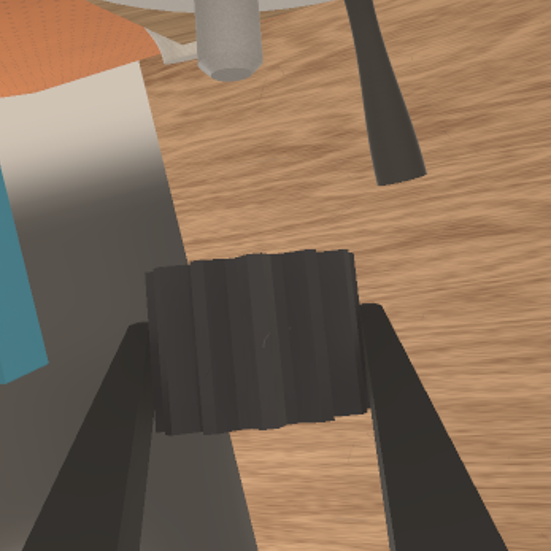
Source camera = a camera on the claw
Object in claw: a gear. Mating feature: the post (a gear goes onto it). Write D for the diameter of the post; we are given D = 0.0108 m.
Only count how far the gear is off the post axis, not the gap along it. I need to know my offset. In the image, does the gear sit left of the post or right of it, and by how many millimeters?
Right of it, 0.8 mm

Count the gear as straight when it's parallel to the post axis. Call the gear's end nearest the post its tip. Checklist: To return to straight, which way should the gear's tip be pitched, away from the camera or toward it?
The tip should be pitched 3.6° away from the camera.

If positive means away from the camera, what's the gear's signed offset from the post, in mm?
-1.6 mm

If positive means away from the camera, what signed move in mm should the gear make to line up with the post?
+1.6 mm
